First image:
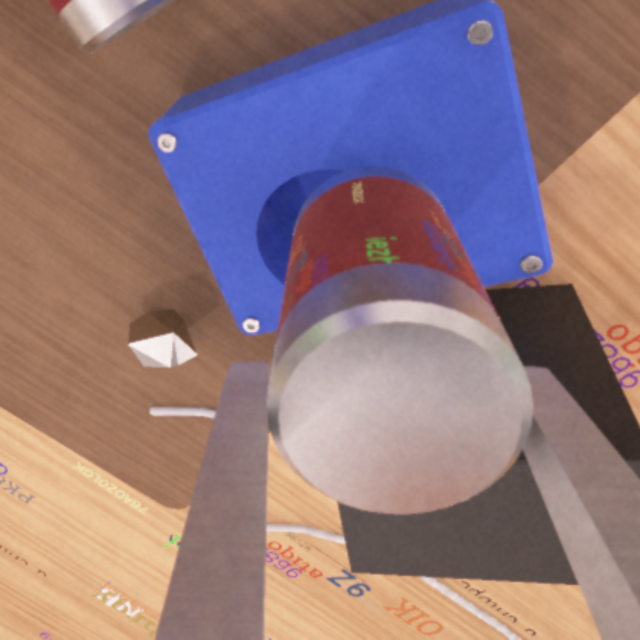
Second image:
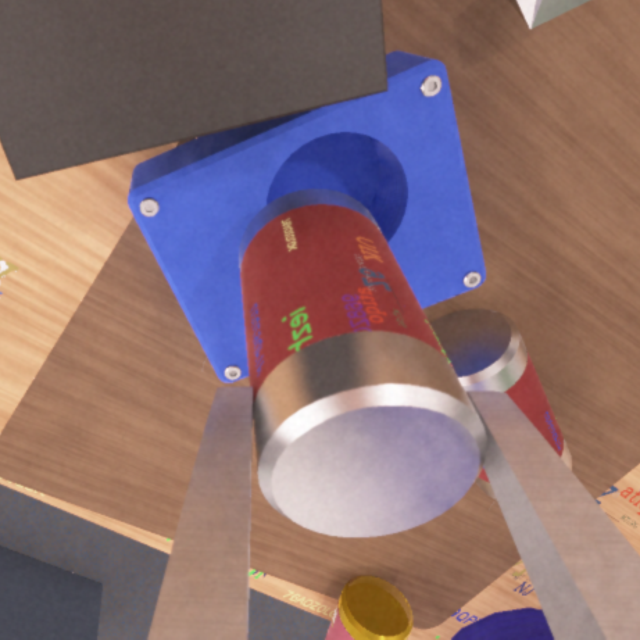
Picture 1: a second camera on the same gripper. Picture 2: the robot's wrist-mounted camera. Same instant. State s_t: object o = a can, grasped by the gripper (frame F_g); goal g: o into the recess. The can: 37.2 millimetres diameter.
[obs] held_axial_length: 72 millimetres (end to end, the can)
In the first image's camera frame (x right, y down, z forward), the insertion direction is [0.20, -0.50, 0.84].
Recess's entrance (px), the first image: (328, 238)
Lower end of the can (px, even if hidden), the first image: (369, 237)
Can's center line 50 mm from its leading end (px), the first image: (384, 342)
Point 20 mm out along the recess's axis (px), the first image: (322, 276)
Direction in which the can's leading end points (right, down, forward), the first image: [0.14, -0.40, 0.91]
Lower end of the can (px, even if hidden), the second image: (308, 250)
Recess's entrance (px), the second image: (337, 205)
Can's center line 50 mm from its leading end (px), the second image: (346, 380)
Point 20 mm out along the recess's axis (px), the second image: (358, 231)
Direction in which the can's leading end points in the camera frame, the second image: [-0.03, -0.57, 0.82]
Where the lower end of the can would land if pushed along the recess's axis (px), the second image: (299, 233)
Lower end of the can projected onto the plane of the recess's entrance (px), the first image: (370, 216)
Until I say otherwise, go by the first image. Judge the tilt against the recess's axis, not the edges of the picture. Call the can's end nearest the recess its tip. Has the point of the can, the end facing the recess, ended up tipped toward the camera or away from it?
Away from it
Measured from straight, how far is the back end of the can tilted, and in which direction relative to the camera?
6.7°, toward the camera
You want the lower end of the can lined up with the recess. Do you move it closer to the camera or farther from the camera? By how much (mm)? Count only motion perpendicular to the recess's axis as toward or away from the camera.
Farther, 8 mm
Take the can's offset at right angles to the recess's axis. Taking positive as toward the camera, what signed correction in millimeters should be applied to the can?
-8 mm
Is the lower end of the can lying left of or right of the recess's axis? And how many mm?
Right, 10 mm
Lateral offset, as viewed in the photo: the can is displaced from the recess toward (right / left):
Right
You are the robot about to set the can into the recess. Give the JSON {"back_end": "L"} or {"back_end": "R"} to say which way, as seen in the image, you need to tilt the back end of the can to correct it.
{"back_end": "L"}
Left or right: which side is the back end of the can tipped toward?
Right
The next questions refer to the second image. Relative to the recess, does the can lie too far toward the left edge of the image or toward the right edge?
It lies too far toward the left edge.
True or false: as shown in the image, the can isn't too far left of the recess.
False
